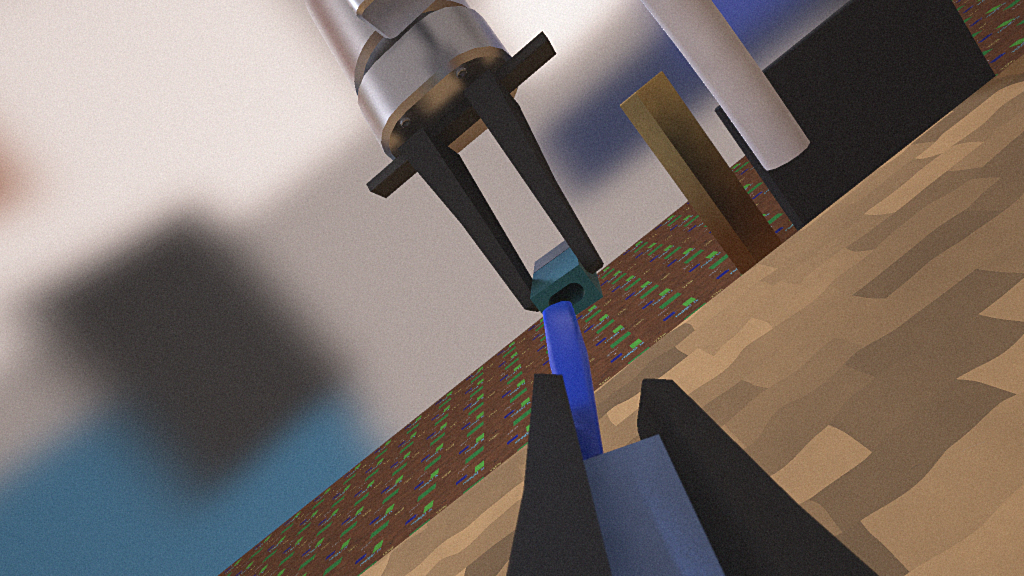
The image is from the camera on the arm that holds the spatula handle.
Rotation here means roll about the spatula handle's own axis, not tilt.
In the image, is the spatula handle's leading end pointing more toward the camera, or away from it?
away

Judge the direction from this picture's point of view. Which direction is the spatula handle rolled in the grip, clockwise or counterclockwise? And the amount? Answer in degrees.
counterclockwise, 25.1 degrees

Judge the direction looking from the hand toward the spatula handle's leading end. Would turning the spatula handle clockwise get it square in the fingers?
yes

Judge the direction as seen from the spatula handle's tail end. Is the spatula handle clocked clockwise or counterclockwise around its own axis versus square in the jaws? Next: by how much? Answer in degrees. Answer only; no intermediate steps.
counterclockwise, 25.1 degrees

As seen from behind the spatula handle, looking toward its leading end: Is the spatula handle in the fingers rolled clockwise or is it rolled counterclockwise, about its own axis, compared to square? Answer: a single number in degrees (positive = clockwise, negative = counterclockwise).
-25.1
